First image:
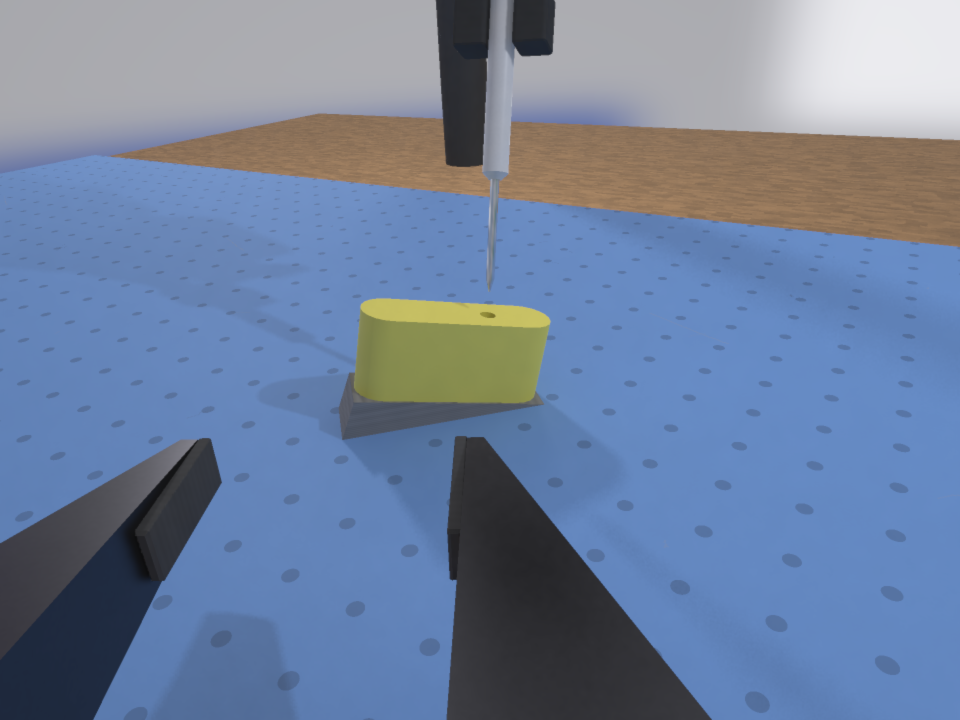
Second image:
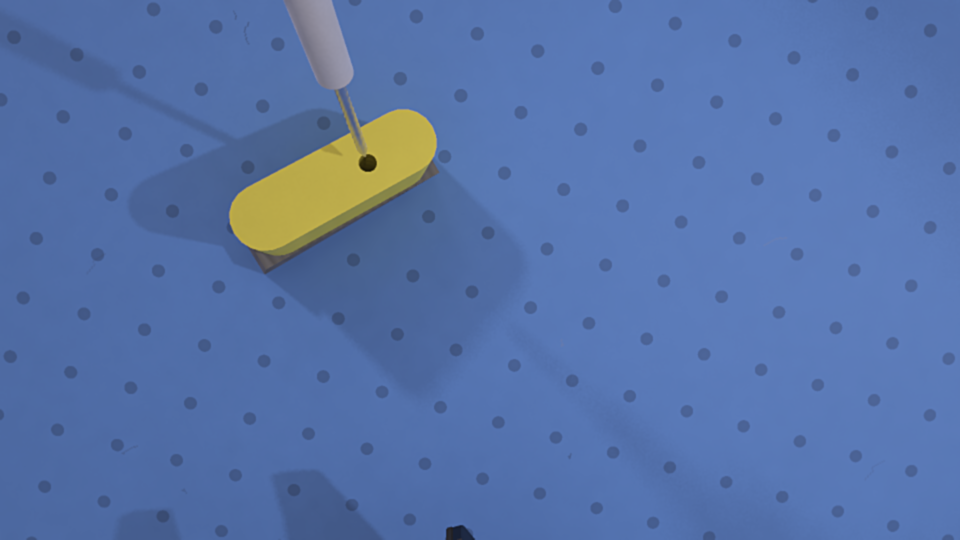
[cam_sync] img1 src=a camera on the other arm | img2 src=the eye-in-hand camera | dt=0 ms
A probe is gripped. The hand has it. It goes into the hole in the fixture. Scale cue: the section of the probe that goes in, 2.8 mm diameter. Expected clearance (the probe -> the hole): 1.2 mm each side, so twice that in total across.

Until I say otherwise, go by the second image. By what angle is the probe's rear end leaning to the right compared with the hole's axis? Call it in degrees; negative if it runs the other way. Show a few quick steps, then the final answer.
Tip at (364, 156)
50 mm back along its center line: (320, 33)
If it were straight, that would be at (368, 103)
The difference has a component of 48.9 px to the left
At about 5.29 px/mm, that's 48.9 / 5.29 = 9.2 mm
Its rear end leans asin(9.2 / 50) = 11° that way, so its tip points to the right
Answer: -11

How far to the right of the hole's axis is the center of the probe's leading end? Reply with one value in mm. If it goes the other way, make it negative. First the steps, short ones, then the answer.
Tip at (364, 156), hole at (367, 163)
Gap along the axis ≈ 7.7 mm
Pushed straight in, it lands at (364, 162)
Its miss has a component of 3.1 px to the left
Scale that way ≈ 3.59 px/mm
Offset = 3.1 / 3.59 = 0.9 mm
Answer: -0.9

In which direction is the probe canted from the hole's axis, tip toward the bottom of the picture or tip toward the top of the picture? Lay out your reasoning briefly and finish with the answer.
Tip at (364, 156)
50 mm back along its center line: (320, 33)
If it were straight, that would be at (368, 103)
The difference has a component of 71.7 px toward the top of the picture
At about 5.11 px/mm, that's 71.7 / 5.11 = 14.0 mm
Its rear end leans asin(14.0 / 50) = 16° that way, so its tip points toward the bottom of the picture
Answer: Down
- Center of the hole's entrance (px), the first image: (487, 314)
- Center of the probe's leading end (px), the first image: (489, 291)
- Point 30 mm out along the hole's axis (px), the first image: (503, 224)
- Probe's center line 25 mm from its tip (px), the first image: (493, 212)
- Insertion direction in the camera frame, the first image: [-0.15, 0.89, 0.42]
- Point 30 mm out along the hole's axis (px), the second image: (369, 138)
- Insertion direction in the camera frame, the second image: [-0.19, 0.03, 0.98]
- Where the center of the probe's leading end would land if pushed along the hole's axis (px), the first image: (485, 314)

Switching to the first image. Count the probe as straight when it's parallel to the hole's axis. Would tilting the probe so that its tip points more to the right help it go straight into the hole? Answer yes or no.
no

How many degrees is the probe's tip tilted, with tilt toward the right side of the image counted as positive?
7°
